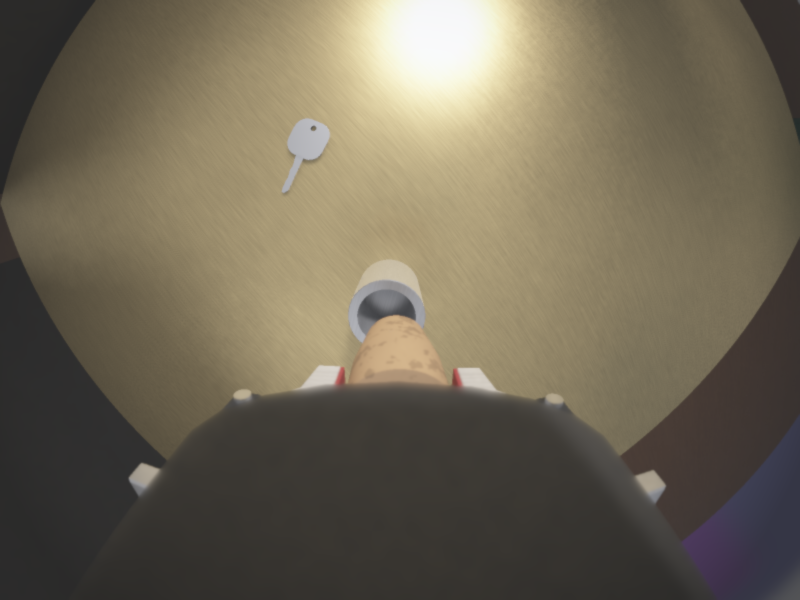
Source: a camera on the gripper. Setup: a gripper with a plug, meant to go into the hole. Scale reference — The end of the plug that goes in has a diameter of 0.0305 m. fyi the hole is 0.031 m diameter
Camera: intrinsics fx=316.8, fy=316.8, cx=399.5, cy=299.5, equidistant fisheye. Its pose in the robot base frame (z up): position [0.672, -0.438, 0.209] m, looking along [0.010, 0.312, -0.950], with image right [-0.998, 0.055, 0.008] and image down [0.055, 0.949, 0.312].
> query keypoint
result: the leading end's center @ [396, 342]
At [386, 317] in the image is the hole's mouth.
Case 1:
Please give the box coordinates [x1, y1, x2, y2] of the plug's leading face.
[366, 315, 425, 367]

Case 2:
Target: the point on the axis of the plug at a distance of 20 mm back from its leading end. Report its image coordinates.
[397, 372]

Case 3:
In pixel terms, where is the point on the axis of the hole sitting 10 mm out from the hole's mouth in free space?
[385, 324]

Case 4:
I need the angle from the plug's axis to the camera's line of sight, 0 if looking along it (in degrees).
30°

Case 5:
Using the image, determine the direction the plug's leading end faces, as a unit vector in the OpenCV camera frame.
[-0.03, -0.38, 0.92]

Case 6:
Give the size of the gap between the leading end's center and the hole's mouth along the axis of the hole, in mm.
43 mm

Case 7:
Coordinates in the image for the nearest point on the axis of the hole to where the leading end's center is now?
[383, 356]

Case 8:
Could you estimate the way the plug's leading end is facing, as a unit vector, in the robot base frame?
[0.02, -0.08, -1.00]

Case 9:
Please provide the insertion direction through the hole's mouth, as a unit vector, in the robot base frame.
[0.00, 0.00, -1.00]

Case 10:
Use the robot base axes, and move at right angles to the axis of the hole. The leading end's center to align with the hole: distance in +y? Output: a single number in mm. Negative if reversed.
6

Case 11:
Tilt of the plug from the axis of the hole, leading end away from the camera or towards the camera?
towards

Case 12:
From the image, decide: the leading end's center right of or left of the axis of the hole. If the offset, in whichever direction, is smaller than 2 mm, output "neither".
right

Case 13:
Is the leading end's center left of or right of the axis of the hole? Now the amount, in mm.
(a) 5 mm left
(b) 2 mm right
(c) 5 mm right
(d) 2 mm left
c

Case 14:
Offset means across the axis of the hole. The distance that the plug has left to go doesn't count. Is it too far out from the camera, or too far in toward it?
Too far in toward the camera, 6 mm.

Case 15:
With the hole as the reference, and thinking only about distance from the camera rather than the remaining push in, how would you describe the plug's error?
Closer to the camera than the target
